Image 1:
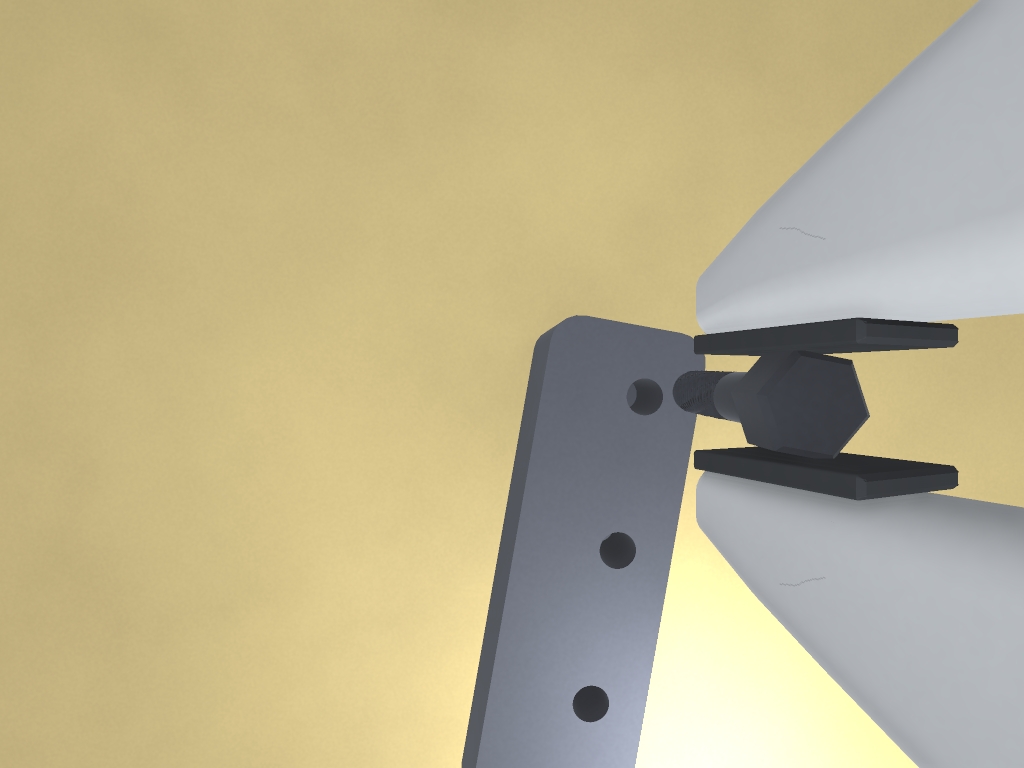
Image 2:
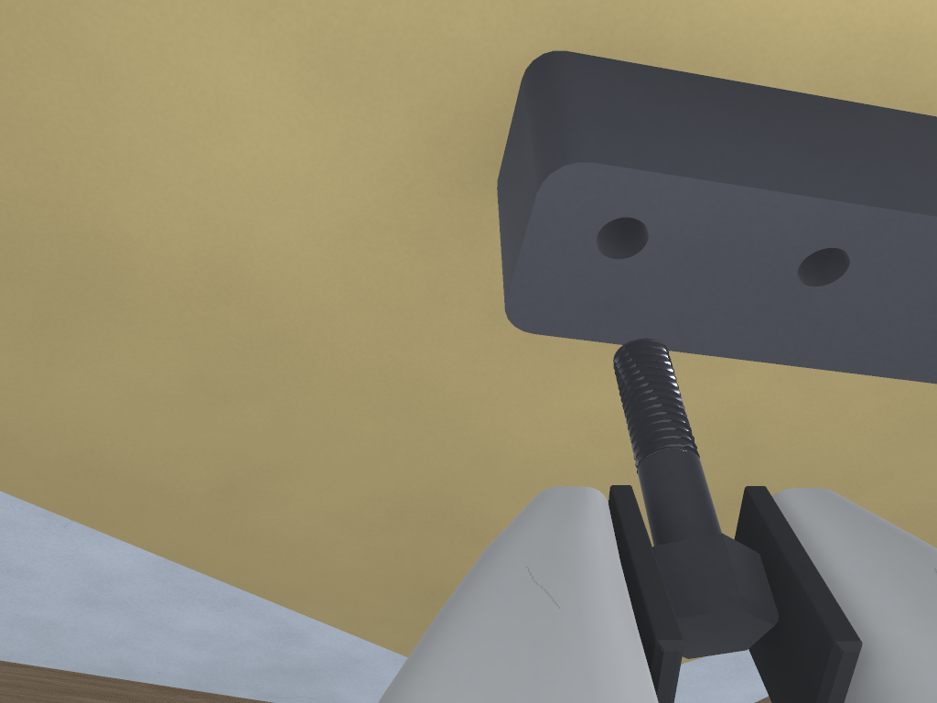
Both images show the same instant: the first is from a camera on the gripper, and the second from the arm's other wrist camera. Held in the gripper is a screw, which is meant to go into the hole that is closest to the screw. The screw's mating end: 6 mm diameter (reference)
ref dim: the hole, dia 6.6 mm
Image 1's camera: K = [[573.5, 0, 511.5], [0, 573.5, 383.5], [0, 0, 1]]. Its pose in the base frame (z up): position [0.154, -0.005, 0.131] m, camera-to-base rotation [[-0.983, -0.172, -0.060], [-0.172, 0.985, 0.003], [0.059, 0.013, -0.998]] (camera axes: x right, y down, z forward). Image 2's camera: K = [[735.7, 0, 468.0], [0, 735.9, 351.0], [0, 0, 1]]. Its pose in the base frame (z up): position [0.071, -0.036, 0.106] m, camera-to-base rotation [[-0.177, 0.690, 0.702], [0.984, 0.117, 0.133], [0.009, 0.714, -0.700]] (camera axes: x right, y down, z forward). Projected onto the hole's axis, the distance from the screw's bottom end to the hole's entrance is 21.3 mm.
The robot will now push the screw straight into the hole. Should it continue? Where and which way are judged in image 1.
Not yet. Shift the screw 1.5 mm toward the bottom of the picture. Then guide it straight in.
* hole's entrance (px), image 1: (644, 396)
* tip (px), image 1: (692, 391)
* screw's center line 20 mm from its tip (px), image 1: (761, 399)
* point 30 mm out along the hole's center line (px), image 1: (713, 405)
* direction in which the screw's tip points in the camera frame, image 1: [-0.06, -0.03, 1.00]
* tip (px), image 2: (640, 356)
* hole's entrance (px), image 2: (622, 238)
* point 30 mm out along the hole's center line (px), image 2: (669, 422)
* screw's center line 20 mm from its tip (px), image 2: (682, 520)
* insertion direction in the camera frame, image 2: [-0.01, -0.71, 0.70]
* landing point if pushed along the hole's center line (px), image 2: (611, 235)
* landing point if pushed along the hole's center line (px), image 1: (647, 388)
